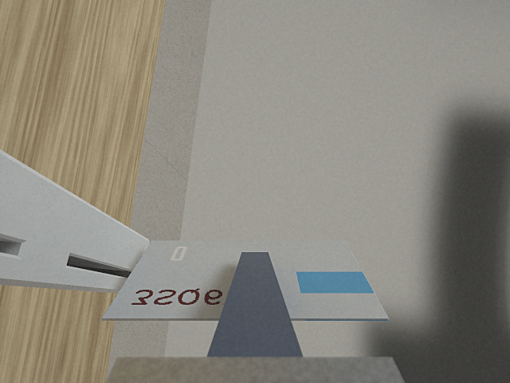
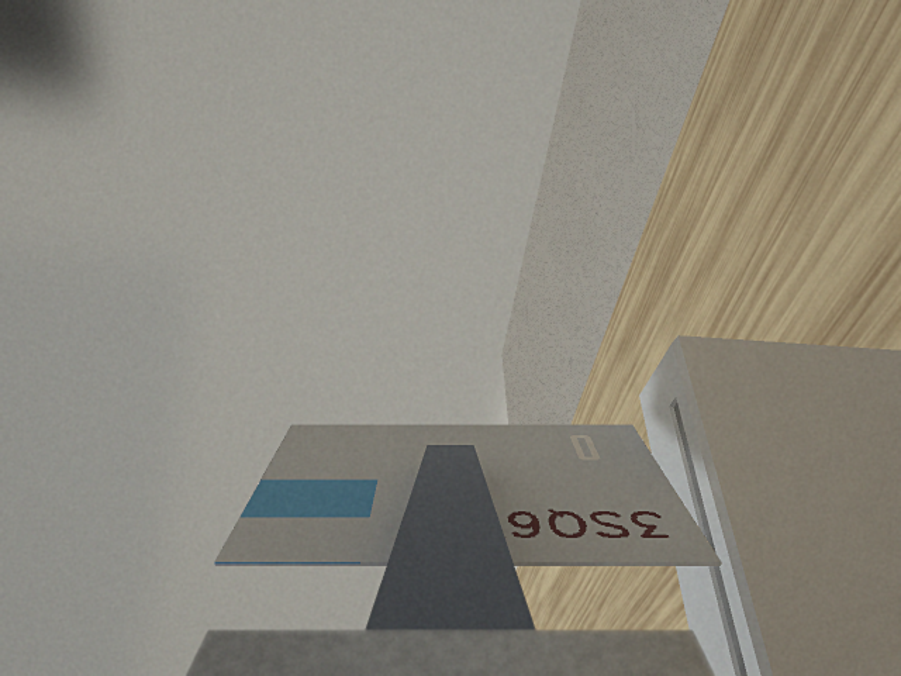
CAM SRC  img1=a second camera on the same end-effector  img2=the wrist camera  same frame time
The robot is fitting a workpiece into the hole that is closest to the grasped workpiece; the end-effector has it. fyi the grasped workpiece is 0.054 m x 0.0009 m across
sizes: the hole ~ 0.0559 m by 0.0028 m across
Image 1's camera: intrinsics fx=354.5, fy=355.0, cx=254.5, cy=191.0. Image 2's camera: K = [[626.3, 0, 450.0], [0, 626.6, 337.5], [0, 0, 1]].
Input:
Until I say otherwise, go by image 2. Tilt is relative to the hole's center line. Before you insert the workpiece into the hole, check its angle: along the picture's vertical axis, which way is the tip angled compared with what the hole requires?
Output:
Up
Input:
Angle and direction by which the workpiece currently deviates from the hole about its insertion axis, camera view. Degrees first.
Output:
35° counterclockwise
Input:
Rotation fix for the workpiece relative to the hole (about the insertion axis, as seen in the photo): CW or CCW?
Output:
CW
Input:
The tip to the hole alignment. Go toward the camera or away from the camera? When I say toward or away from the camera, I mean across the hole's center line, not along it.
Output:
toward
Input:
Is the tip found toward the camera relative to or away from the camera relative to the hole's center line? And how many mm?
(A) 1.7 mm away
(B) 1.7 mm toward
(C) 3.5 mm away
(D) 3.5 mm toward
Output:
C
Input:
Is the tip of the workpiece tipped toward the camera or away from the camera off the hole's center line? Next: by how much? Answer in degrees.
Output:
toward, 5°
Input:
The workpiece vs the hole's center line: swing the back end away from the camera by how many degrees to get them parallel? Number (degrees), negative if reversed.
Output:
-5
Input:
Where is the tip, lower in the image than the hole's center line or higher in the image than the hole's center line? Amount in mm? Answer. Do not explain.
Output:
higher, 7.6 mm
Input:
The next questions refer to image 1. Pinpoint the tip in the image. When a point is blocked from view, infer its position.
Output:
(131, 272)
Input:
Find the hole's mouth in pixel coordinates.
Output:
(108, 269)
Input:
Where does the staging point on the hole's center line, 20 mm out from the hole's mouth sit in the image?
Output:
(165, 275)
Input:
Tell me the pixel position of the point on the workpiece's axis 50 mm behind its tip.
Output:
(265, 272)
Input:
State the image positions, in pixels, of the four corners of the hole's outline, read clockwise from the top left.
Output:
(70, 255), (134, 272), (133, 278), (67, 265)
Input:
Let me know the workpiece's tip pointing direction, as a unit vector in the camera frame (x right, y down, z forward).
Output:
[-1.00, 0.00, 0.00]
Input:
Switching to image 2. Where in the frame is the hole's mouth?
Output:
(702, 521)
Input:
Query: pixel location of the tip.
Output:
(668, 481)
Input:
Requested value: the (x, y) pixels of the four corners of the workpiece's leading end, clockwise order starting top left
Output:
(634, 427), (718, 556), (718, 561), (634, 430)
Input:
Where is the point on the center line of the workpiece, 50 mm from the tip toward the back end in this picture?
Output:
(431, 481)
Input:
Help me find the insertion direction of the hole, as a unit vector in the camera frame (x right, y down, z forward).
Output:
[1.00, 0.06, 0.07]
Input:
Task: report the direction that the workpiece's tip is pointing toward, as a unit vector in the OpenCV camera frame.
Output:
[1.00, 0.00, 0.00]
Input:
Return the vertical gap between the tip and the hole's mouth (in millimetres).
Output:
5.3 mm
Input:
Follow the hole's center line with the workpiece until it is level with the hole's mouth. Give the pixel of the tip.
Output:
(692, 482)
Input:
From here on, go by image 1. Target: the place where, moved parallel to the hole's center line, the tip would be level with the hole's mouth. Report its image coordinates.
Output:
(117, 271)
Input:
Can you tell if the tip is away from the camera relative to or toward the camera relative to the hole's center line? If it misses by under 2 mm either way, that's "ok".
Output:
away
